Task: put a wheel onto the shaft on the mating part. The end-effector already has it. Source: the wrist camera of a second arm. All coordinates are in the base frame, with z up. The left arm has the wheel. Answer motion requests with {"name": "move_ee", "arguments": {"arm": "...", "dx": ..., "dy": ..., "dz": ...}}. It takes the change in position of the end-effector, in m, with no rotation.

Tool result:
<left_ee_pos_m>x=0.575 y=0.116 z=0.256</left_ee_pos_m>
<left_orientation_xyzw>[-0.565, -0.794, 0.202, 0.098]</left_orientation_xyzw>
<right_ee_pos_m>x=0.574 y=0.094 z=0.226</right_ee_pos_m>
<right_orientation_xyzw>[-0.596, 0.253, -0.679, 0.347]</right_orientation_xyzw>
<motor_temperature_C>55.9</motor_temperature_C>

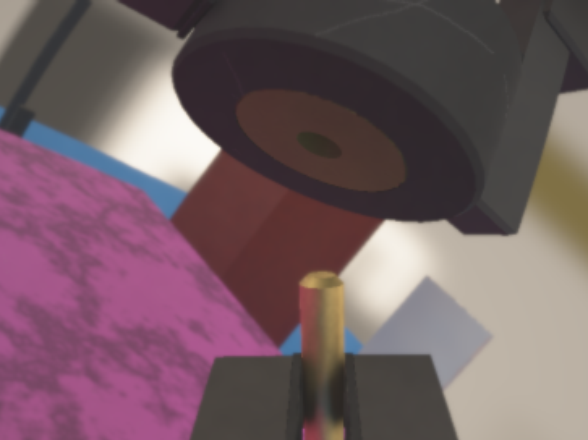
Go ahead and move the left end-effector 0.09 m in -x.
{"name": "move_ee", "arguments": {"arm": "left", "dx": -0.090, "dy": 0.000, "dz": 0.000}}

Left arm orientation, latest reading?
[-0.565, -0.794, 0.202, 0.098]
